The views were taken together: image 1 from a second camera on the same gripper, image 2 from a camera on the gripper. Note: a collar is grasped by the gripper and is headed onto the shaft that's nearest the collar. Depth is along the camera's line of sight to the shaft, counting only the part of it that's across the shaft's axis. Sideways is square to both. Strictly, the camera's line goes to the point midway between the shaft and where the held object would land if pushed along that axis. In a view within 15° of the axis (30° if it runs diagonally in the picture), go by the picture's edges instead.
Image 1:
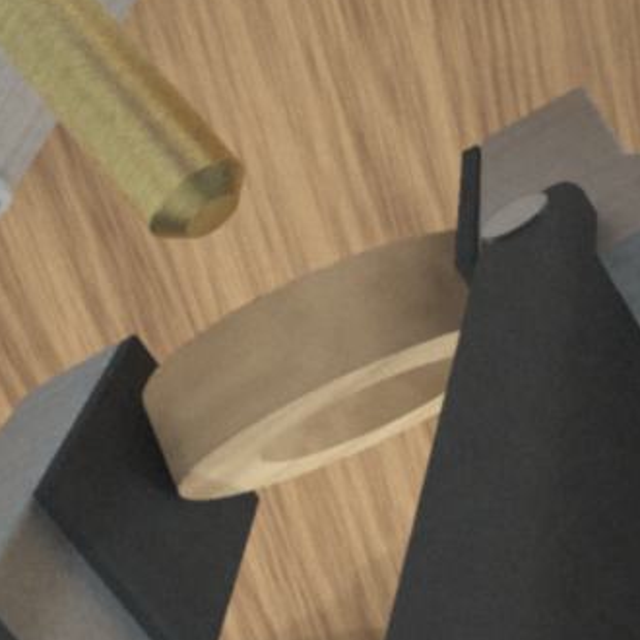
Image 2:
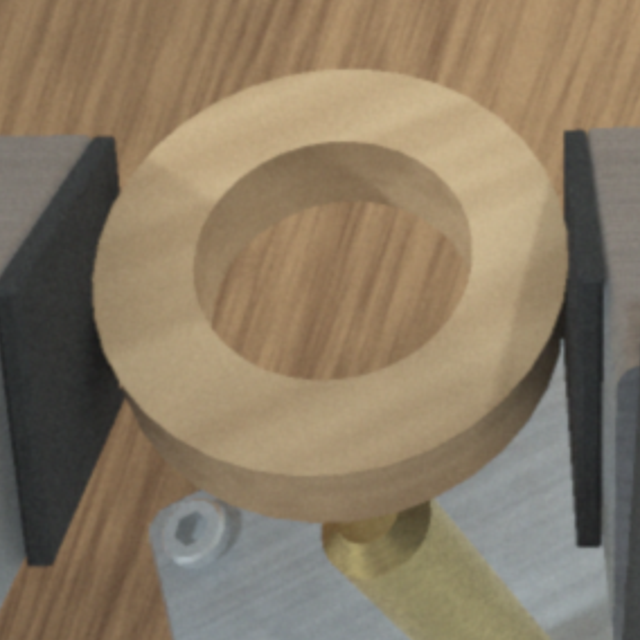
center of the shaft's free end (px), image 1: [212, 216]
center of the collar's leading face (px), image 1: [333, 321]
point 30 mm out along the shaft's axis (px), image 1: [465, 515]
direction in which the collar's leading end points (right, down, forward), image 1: [-0.44, -0.86, 0.26]
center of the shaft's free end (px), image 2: [366, 511]
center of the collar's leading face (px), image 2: [344, 311]
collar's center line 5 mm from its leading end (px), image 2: [338, 277]
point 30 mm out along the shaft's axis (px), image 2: [184, 314]
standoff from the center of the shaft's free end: 9.0 mm
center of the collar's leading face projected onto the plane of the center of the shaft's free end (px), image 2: [387, 367]
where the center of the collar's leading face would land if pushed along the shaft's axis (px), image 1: [267, 244]
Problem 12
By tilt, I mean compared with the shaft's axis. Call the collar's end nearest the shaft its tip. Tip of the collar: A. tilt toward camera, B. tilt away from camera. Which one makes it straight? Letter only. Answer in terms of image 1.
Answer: B
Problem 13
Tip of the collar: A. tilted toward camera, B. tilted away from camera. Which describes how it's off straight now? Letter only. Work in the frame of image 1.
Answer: A
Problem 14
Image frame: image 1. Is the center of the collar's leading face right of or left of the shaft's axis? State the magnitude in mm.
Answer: 1.9 mm right
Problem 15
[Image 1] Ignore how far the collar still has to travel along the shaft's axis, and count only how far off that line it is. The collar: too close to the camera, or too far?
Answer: Too far
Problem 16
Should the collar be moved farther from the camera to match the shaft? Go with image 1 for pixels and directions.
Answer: No
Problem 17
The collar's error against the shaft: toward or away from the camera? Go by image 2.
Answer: Away
